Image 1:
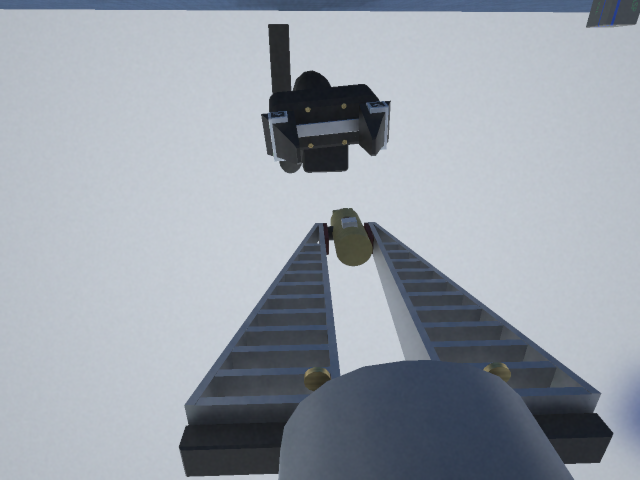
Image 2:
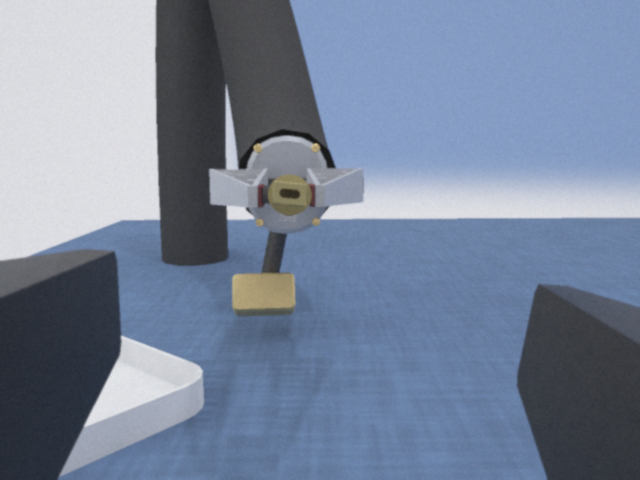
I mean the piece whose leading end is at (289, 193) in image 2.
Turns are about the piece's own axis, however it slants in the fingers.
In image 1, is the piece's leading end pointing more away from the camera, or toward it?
away

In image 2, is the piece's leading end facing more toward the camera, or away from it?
toward

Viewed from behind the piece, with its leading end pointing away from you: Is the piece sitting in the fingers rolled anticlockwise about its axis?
yes

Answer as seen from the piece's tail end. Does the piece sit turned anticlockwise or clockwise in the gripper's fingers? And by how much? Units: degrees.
6° anticlockwise
